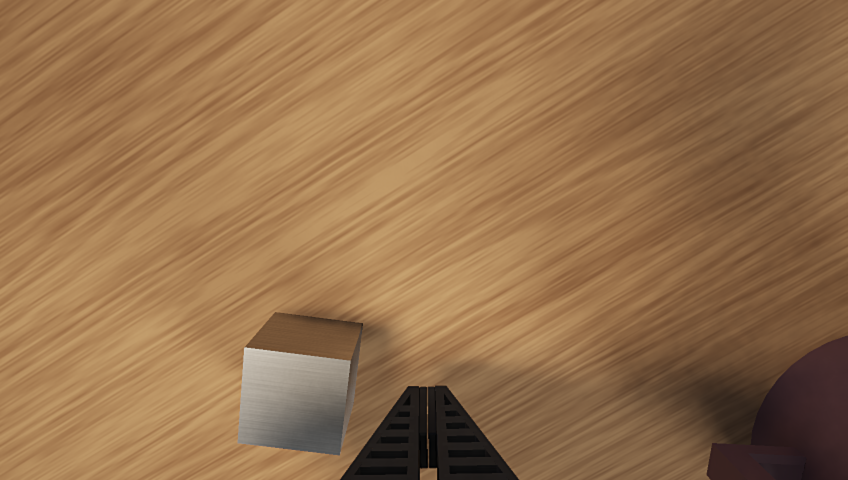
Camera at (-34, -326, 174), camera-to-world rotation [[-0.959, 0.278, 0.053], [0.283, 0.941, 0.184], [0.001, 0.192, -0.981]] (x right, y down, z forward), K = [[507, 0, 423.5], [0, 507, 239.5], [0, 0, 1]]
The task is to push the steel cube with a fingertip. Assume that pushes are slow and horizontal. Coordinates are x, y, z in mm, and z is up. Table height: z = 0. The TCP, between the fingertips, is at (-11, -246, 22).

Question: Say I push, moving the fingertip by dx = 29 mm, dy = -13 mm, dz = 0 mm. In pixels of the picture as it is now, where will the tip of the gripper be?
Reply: (328, 390)

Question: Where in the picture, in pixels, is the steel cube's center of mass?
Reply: (305, 378)

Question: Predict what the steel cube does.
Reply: It slides along with almost no turn.

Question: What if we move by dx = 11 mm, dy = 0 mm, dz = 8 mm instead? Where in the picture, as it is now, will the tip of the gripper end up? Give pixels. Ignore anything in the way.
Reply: (392, 425)

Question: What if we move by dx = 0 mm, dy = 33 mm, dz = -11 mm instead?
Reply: (453, 468)

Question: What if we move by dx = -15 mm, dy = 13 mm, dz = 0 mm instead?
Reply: (481, 426)

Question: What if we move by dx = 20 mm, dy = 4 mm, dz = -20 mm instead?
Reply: (378, 398)

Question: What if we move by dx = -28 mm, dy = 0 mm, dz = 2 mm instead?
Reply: (512, 383)

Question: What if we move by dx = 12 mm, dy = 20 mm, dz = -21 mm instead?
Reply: (412, 429)
